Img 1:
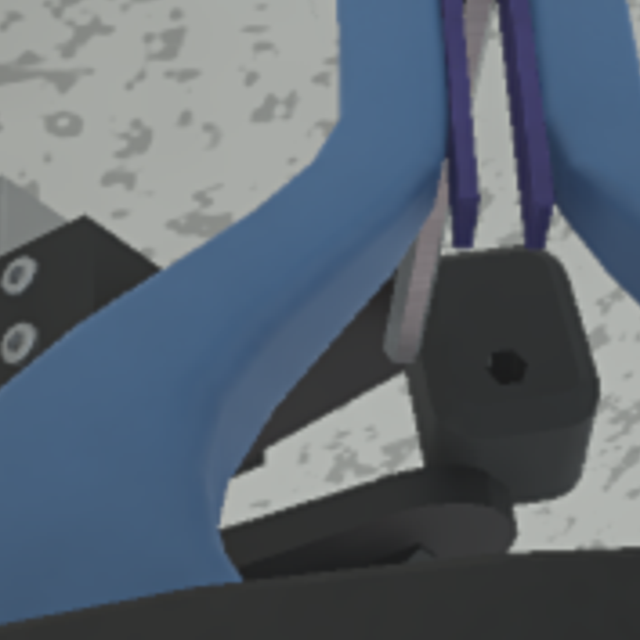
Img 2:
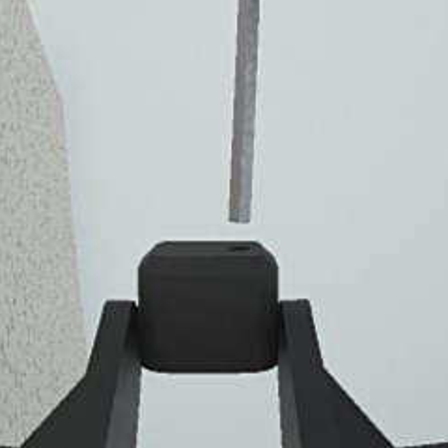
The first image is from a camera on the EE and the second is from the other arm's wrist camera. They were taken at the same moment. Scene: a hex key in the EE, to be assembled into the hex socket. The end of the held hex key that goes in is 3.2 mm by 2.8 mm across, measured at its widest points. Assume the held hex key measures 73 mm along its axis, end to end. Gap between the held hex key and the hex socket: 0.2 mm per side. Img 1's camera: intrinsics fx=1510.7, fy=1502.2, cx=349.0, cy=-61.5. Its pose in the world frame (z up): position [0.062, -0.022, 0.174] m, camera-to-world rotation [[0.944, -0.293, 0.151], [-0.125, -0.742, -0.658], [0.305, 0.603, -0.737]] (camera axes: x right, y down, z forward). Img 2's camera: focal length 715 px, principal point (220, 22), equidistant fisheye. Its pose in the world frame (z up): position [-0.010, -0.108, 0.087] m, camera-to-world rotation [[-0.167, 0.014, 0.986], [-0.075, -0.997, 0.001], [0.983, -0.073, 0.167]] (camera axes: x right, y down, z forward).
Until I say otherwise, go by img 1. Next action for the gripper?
Swing the hex key's tail end 5 degrees left and 2 degrees to the far side, pivoting on its leading end. Twist it 3 degrees counterclockwise, as seen from its tail end. Shift the hex key 9.2 mm right and 2.6 mm to the far side. Then slide it straight in.
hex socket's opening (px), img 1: (507, 367)
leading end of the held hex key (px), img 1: (401, 349)
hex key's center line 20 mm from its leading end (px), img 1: (427, 221)
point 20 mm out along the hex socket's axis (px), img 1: (525, 236)
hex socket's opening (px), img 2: (238, 248)
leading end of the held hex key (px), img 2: (239, 222)
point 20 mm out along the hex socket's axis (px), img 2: (237, 105)
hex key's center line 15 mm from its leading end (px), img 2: (244, 102)
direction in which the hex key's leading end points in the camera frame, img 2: [-0.05, 0.98, -0.18]
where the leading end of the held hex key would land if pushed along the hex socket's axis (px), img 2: (239, 263)
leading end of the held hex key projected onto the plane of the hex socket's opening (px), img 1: (400, 381)
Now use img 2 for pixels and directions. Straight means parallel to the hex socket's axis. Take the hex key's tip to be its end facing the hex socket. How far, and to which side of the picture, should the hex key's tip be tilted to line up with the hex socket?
3° to the right
